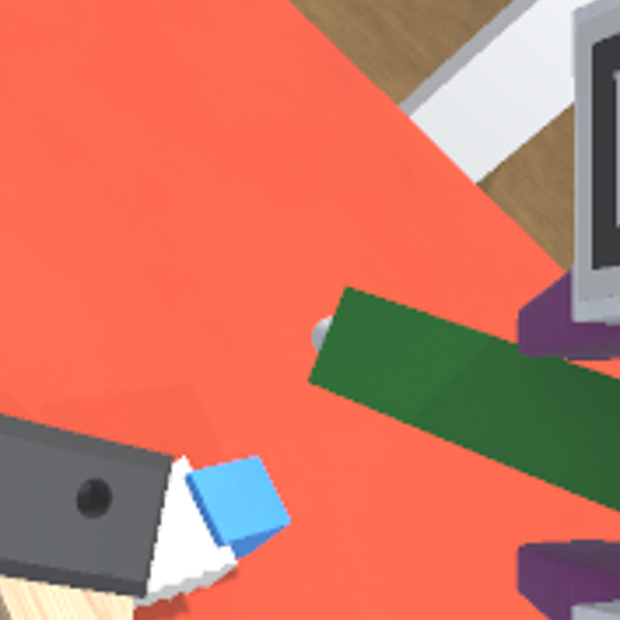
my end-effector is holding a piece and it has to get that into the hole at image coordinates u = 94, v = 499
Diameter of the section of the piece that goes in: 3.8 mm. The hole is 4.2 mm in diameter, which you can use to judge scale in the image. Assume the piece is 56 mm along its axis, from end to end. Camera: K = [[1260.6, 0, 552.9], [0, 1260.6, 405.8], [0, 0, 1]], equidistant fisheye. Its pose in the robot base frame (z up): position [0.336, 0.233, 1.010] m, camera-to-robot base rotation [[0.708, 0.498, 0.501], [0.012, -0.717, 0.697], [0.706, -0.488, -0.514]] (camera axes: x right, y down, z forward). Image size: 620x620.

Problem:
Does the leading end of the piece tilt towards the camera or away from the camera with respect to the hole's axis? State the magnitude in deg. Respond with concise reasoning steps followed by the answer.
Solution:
If it were straight, the piece would be seen about 39° from end-on
It's seen about 46° from end-on
Its tail end leans 46 - 39 = 7° away from the camera, so its leading end points towards the camera
Final answer: 7° towards
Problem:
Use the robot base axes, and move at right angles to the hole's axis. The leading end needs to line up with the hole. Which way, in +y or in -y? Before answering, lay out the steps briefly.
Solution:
Move down in the image ≈ 18.6 mm, along [0.37, -0.75, -0.55]
Move away from the camera ≈ -4.4 mm, along [0.90, 0.44, 0.00]
y: 18.6 × -0.75 + -4.4 × 0.44 = -15.9 mm
Final answer: -y
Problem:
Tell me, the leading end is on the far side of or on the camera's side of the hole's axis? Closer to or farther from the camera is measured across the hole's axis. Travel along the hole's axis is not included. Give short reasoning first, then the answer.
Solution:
Leading end at [324, 334], hole at [94, 499]
Gap along the axis ≈ 29.0 mm
Pushed straight in, it lands at [155, 327]
Its miss has a component of 36.0 px away from the camera
Scale that way ≈ 8.16 px/mm
Offset = 36.0 / 8.16 = 4.4 mm
Final answer: far side
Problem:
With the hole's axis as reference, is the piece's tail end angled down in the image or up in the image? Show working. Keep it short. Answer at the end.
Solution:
Leading end at [324, 334]
30 mm back along its center line: [599, 439]
If it were straight, that would be at [587, 345]
The difference has a component of 87.7 px down in the image
At about 13.73 px/mm, that's 87.7 / 13.73 = 6.4 mm
Its tail end leans asin(6.4 / 30) = 12° that way, so its leading end points up in the image
Final answer: down
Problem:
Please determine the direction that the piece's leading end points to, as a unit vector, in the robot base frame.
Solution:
[-0.43, 0.58, -0.69]
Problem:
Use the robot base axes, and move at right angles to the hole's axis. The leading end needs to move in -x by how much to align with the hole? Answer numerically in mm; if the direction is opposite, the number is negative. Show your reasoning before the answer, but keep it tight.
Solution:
Move down in the image ≈ 18.6 mm, along [0.37, -0.75, -0.55]
Move away from the camera ≈ -4.4 mm, along [0.90, 0.44, 0.00]
x: 18.6 × 0.37 + -4.4 × 0.9 = 2.9 mm
Final answer: -2.9
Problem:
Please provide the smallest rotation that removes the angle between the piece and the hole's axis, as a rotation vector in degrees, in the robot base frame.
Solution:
[-8, -11, -4]
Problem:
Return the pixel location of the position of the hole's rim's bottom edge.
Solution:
[92, 518]
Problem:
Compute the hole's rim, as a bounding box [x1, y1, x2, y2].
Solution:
[77, 479, 111, 518]
